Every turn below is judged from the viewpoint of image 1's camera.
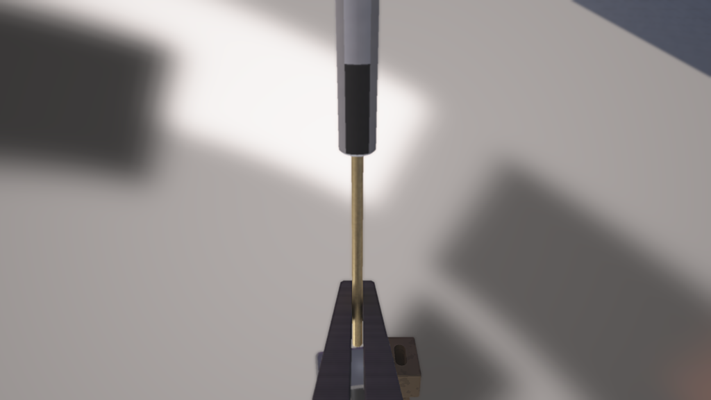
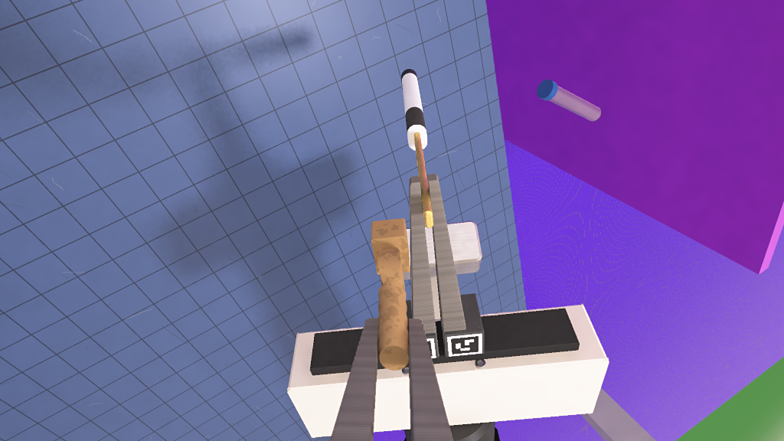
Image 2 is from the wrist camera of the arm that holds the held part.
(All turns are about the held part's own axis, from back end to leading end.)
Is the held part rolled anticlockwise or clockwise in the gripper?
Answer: Clockwise
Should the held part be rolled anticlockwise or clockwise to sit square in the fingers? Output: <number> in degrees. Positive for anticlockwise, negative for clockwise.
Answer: 7
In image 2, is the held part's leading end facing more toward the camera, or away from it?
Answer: Away
